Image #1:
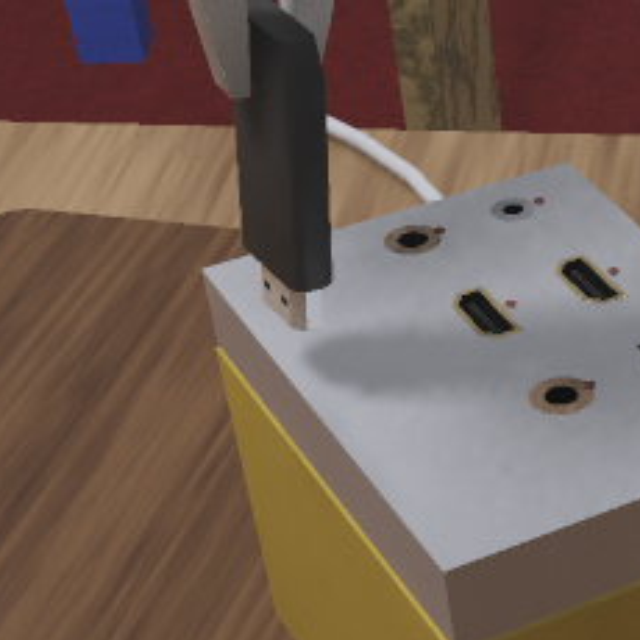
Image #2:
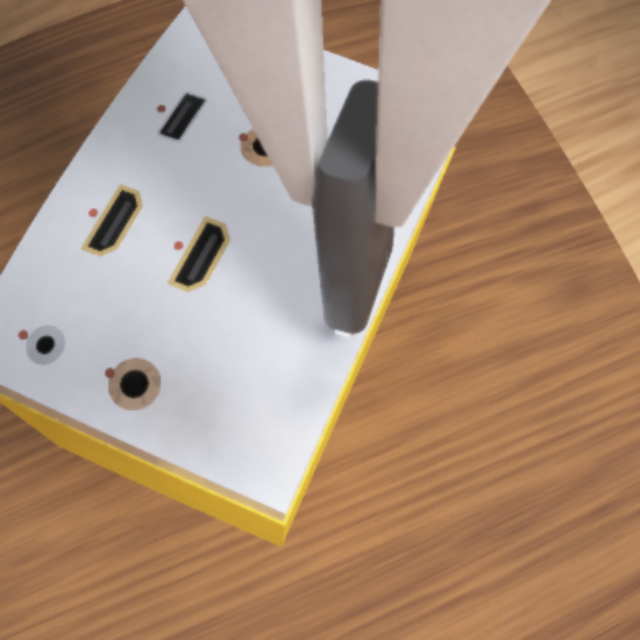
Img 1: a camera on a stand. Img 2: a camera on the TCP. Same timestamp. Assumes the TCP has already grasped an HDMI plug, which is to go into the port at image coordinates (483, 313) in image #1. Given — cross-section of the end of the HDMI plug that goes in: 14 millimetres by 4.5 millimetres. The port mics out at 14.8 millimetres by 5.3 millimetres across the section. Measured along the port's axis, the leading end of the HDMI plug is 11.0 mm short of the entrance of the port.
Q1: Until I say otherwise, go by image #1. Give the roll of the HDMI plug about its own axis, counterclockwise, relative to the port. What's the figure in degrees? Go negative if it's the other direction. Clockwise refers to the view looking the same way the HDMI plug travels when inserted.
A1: 6
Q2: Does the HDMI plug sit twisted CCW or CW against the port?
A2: It sits twisted 6° CCW.
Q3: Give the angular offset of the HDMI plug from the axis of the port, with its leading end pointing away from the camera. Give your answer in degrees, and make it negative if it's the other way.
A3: -2
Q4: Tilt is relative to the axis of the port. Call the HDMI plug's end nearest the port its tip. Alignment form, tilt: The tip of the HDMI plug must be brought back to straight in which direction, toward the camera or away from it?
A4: The tip must be brought back 2° away from the camera.
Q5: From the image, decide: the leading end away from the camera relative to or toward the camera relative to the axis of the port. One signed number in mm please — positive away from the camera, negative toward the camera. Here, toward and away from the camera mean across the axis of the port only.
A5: -9.8
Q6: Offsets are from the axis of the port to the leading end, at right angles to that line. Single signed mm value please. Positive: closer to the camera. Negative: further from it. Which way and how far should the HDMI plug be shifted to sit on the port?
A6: -9.8
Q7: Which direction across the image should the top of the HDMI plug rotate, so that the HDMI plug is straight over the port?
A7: Left
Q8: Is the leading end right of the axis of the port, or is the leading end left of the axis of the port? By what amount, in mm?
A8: 32.3 mm left
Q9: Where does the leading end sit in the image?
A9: (289, 312)
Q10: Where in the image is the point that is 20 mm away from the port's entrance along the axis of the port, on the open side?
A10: (471, 214)
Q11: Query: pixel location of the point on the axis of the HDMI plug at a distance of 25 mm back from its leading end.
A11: (282, 175)
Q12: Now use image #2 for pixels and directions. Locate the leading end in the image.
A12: (359, 303)
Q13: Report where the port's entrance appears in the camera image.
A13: (202, 255)
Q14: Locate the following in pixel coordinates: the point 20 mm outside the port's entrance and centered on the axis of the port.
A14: (193, 206)
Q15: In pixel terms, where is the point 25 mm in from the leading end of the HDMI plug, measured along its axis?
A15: (359, 233)
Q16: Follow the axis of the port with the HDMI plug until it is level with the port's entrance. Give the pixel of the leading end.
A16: (352, 325)
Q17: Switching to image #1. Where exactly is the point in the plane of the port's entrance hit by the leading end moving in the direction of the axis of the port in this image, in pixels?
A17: (300, 367)
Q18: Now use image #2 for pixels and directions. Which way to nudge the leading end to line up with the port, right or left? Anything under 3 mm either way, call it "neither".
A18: Left
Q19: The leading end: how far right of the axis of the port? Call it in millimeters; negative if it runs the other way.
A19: 30.3
